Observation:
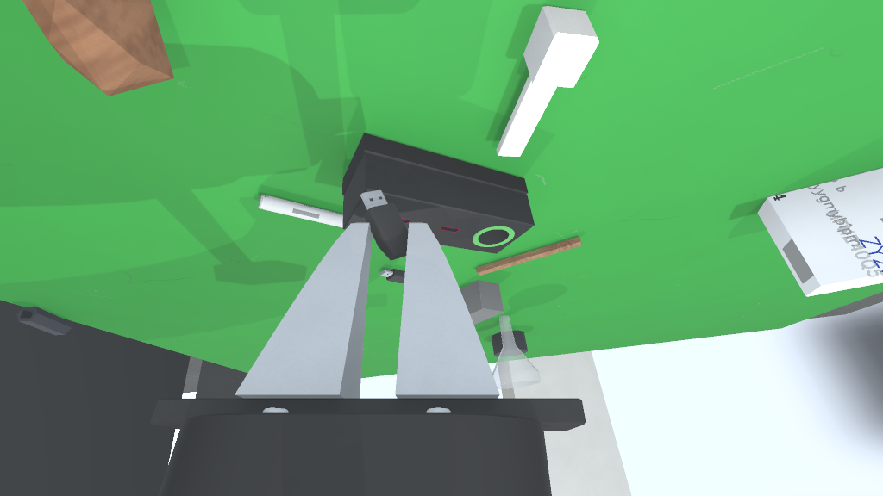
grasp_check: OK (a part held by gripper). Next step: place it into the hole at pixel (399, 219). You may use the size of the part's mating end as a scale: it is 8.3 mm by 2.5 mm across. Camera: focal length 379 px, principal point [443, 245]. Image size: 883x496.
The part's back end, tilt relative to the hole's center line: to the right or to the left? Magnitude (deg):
right, 22.3°
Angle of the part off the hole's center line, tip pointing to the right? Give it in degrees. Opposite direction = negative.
-22.3
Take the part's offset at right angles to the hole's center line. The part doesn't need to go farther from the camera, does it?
Yes, it does.
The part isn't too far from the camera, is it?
No, it isn't.
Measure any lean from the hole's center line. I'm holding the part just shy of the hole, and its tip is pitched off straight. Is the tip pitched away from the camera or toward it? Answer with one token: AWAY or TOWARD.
TOWARD
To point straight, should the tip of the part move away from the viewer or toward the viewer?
away
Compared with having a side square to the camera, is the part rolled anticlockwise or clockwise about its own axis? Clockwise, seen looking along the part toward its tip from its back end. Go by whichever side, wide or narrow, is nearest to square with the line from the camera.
clockwise
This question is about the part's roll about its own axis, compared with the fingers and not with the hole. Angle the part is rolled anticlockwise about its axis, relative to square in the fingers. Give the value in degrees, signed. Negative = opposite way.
-34.1
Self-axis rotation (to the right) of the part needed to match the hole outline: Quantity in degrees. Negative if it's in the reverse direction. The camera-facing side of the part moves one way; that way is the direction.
-1.9
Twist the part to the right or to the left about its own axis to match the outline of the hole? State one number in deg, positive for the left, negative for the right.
+1.9
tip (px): [370, 192]
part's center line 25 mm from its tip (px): [401, 254]
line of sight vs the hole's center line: 58.1°
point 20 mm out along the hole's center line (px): [402, 260]
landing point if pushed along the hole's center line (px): [370, 171]
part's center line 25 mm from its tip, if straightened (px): [371, 256]
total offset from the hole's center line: 35.3 mm
